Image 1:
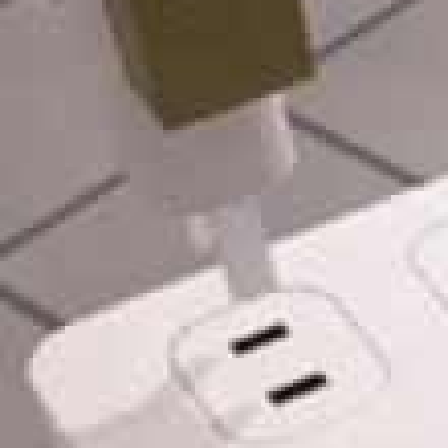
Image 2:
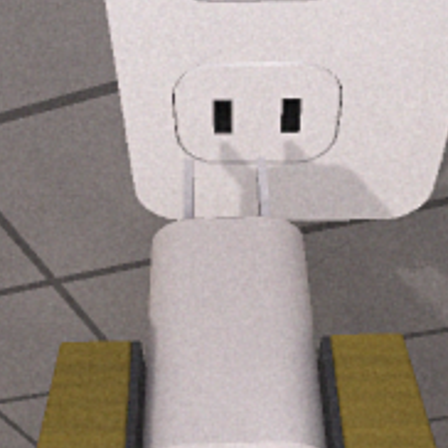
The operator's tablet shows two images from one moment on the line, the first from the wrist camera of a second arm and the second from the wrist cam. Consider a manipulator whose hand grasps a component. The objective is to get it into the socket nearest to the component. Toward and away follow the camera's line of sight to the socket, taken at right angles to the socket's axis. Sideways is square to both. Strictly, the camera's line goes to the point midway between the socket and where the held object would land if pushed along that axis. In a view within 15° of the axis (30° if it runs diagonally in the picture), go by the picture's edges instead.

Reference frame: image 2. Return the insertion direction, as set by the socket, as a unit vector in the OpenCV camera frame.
[0.02, -0.76, 0.65]

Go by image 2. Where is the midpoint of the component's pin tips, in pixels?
x=225, y=168

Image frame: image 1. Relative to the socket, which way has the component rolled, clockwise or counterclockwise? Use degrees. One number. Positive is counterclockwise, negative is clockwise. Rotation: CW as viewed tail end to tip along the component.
0

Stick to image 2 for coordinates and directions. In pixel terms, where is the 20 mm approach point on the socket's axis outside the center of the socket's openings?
x=258, y=195

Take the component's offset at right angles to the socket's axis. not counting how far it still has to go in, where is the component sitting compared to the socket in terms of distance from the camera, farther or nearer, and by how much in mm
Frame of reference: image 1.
farther, 5.5 mm

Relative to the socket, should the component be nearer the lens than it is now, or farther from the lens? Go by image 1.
Nearer

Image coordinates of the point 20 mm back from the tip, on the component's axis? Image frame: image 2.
x=227, y=258

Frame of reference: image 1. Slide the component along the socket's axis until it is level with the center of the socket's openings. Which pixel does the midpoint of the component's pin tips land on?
x=257, y=342

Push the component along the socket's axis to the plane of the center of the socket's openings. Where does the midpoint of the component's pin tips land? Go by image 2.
x=225, y=119

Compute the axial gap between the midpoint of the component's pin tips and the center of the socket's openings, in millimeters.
13.0

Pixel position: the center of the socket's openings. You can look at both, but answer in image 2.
x=256, y=116

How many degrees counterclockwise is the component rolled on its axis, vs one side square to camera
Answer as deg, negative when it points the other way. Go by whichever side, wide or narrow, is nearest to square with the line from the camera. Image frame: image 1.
14

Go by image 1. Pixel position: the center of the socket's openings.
x=278, y=363

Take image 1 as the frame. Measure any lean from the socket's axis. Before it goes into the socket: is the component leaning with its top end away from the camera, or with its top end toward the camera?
toward

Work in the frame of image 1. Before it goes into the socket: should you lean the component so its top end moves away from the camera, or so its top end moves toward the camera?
away

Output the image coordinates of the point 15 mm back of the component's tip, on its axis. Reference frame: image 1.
x=210, y=181

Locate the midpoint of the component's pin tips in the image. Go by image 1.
x=236, y=269
